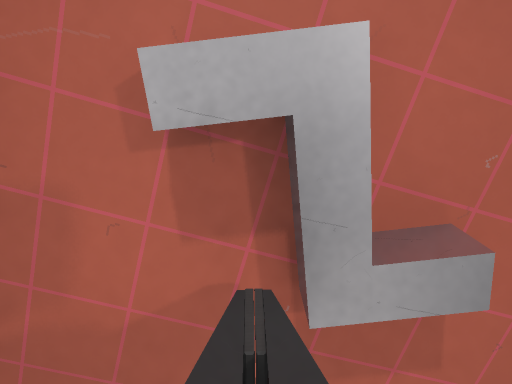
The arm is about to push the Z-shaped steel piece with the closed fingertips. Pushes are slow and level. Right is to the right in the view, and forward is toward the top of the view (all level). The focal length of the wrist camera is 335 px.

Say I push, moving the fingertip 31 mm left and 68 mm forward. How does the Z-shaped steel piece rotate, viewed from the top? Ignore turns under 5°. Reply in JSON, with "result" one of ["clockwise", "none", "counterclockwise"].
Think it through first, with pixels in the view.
The push goes from [254, 307] to [119, 55].
In the view, it goes mostly up.
The center of mass is at [326, 184]. Projected to the push's height, it's at [330, 189].
The push's line passes left of the center of mass.
Pushing up, left of the center of mass, turns it clockwise.
Answer: {"result": "clockwise"}

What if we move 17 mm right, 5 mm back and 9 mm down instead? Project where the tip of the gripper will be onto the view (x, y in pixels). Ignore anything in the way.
[307, 303]

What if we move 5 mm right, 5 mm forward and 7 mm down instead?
[270, 280]
